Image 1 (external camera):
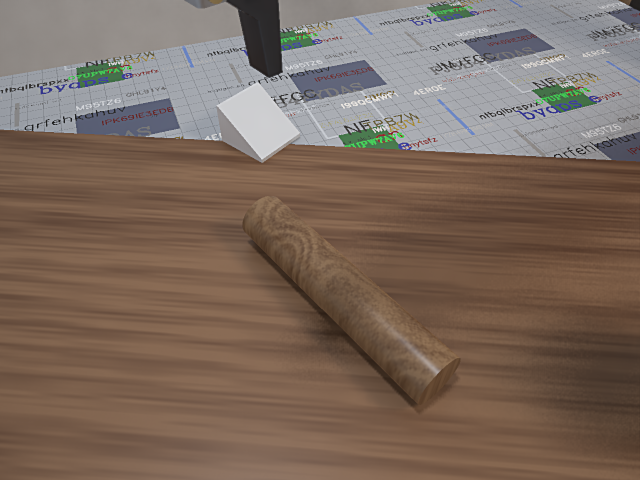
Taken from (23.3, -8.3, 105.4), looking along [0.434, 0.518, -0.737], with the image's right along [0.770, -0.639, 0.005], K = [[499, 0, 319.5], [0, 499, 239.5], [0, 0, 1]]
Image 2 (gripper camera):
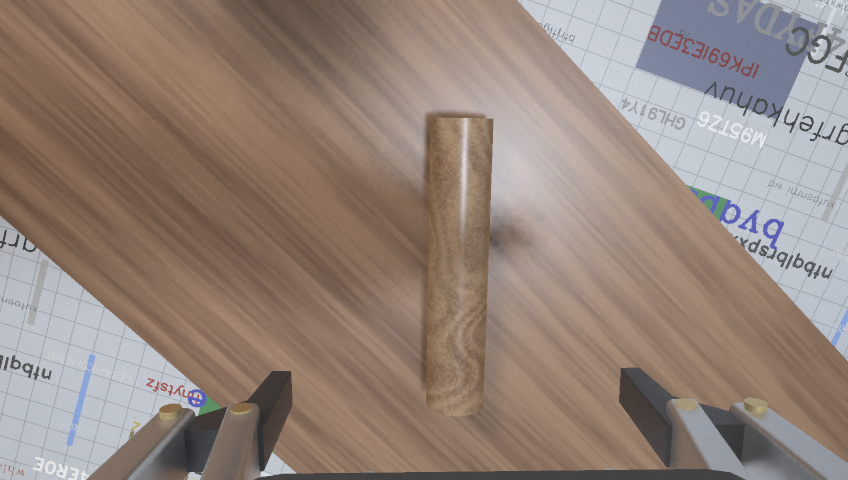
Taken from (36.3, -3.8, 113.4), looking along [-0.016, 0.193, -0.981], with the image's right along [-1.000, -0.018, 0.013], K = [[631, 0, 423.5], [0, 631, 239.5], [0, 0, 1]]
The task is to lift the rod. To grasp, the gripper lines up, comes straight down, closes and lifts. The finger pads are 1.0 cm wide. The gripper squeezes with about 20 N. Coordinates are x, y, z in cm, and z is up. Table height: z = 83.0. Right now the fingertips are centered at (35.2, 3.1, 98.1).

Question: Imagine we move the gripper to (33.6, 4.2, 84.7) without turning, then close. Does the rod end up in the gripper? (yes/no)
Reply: yes

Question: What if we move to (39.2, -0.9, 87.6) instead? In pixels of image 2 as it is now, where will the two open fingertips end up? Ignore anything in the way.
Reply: (240, 186) and (449, 185)

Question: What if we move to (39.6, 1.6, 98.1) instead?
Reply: (115, 330) and (452, 327)
